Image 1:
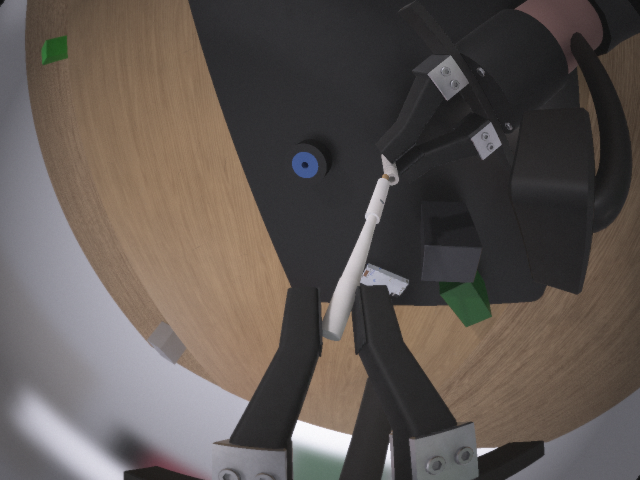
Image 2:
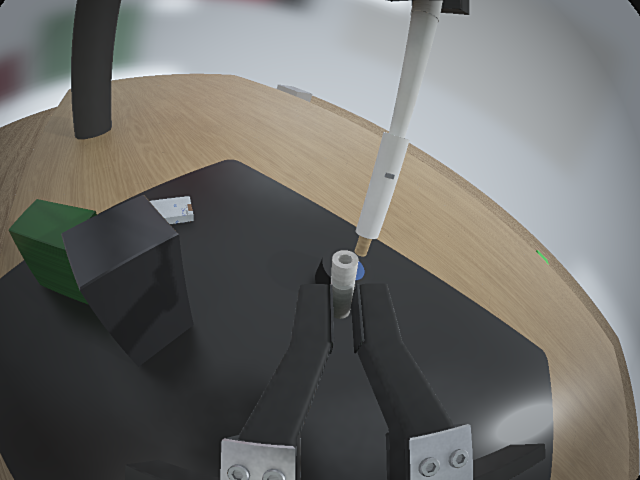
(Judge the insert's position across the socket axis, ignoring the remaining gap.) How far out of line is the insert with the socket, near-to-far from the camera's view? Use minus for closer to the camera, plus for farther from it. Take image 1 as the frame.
-3.3 mm

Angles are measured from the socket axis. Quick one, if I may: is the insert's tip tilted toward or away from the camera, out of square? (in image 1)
Away

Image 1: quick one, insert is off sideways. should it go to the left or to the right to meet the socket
to the right

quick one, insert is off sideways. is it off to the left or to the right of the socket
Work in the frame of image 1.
to the left

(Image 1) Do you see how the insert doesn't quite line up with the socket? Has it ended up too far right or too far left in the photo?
It's ended up too far left.

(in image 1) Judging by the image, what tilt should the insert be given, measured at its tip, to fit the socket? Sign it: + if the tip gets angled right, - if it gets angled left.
-13.1°

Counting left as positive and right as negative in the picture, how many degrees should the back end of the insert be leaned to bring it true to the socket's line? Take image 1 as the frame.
-13.1°
